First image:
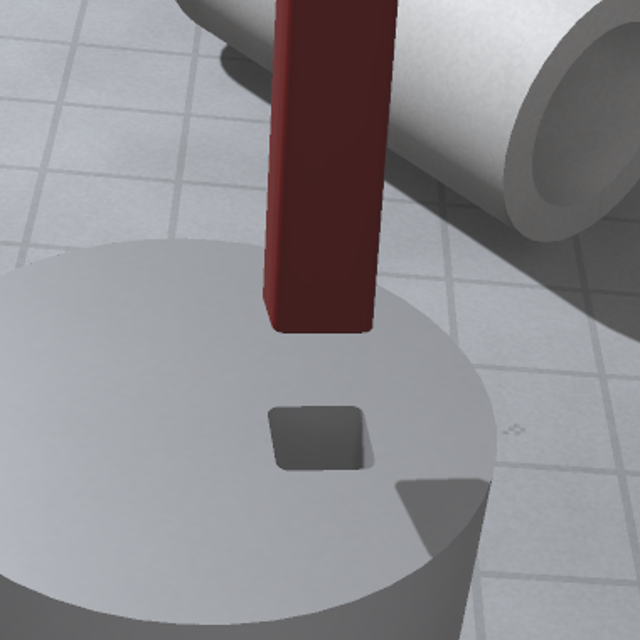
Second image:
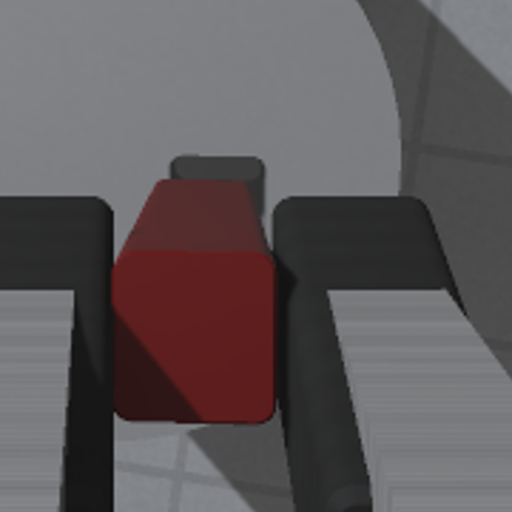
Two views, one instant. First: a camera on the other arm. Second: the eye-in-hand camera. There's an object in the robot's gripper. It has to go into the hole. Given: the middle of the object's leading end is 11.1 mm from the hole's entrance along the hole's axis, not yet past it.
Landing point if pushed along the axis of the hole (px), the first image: [305, 427]
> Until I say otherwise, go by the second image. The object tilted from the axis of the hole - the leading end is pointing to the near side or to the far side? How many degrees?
13° to the far side
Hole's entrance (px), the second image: [217, 203]
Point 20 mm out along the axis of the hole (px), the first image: [344, 223]
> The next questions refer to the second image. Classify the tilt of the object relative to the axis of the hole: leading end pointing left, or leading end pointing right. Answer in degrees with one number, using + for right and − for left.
0
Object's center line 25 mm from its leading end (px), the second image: [199, 263]
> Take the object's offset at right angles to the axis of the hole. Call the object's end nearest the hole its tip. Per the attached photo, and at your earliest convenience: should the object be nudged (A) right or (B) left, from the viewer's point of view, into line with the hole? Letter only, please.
A
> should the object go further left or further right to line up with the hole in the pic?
further right
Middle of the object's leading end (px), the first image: [316, 313]
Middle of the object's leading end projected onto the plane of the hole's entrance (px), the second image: [203, 187]
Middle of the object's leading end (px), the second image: [202, 230]
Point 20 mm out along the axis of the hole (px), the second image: [216, 289]
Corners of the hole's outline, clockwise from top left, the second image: [169, 155], [266, 156], [265, 252], [168, 250]
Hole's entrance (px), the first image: [320, 437]
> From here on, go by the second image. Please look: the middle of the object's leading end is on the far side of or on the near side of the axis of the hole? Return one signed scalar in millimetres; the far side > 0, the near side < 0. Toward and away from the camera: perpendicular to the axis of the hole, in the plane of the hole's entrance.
-1.3
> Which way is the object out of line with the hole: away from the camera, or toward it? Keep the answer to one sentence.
It is out of line toward the camera.
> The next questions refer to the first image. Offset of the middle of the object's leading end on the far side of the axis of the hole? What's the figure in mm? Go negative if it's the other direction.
1.1
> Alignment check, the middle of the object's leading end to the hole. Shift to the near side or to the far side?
Near side
